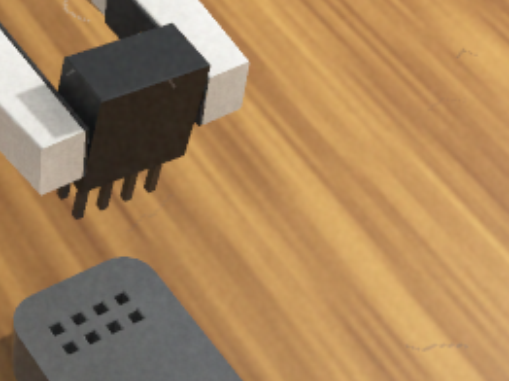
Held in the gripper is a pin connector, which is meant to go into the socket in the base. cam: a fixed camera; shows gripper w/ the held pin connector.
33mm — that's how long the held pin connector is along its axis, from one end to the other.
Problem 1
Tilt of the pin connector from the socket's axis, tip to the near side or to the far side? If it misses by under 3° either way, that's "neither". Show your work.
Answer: If it were straight, the pin connector would be seen about 40° from end-on
It's seen about 42° from end-on
Its tail end leans 42 - 40 = 2° to the far side, so its tip points to the near side
Final answer: neither
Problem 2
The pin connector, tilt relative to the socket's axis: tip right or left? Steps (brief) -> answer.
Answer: Tip at (106, 192)
30 mm back along its center line: (135, 71)
If it were straight, that would be at (116, 72)
The difference has a component of 19.2 px right
At about 6.2 px/mm, that's 19.2 / 6.2 = 3.1 mm
Its tail end leans asin(3.1 / 30) = 6° that way, so its tip points left
Final answer: Left
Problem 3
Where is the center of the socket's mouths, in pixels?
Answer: (96, 322)
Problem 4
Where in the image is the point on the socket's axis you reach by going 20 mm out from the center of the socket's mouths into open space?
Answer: (101, 260)
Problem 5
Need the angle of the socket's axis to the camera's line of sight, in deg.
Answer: 35
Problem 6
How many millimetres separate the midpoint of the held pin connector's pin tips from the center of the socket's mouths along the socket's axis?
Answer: 39.4 mm
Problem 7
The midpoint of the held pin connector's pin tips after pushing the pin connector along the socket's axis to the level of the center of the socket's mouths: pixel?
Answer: (95, 320)
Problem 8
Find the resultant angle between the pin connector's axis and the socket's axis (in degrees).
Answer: 6
